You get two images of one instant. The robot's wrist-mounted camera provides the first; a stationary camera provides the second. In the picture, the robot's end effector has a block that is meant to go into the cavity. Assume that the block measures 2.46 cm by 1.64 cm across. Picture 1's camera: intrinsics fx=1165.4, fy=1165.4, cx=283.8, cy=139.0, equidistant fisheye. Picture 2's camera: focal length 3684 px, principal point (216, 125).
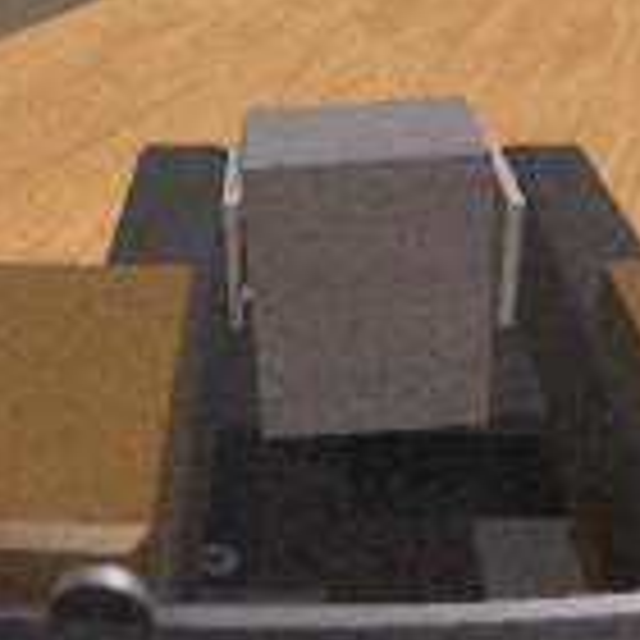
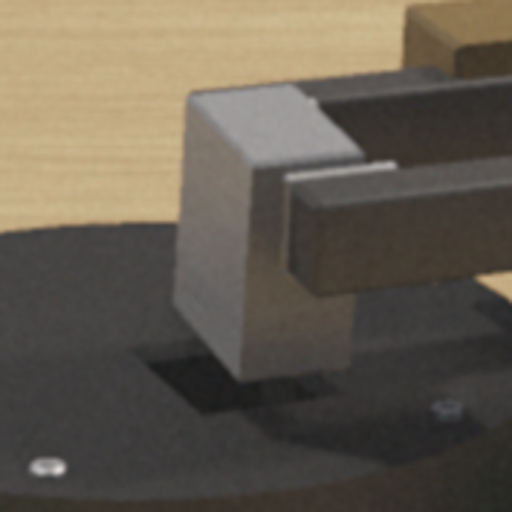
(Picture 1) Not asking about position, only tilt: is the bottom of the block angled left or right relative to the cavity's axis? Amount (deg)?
7° right

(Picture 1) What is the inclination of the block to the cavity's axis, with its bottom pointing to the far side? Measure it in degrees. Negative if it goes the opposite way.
2

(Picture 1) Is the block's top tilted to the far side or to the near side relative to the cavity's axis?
Near side
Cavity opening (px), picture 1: (457, 460)
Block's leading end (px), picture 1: (372, 394)
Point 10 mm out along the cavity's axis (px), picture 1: (469, 390)
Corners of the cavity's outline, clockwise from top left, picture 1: (345, 415), (548, 421), (578, 507), (352, 503)
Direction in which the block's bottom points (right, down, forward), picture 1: [0.07, 0.93, 0.35]
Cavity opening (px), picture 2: (233, 370)
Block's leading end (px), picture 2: (260, 338)
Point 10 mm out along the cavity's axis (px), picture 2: (233, 304)
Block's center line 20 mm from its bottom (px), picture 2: (268, 207)
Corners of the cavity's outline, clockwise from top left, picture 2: (142, 350), (256, 334), (327, 392), (209, 409)
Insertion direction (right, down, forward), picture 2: [0.00, 0.96, 0.28]
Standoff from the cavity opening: 8.6 mm
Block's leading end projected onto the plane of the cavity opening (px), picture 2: (259, 396)
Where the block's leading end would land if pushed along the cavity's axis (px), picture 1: (364, 455)

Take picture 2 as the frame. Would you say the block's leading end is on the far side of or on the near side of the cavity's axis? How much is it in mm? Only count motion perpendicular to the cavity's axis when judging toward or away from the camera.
10.4 mm to the near side

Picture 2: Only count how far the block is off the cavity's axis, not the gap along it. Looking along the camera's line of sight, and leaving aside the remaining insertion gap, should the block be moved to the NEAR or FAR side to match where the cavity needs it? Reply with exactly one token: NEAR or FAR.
FAR
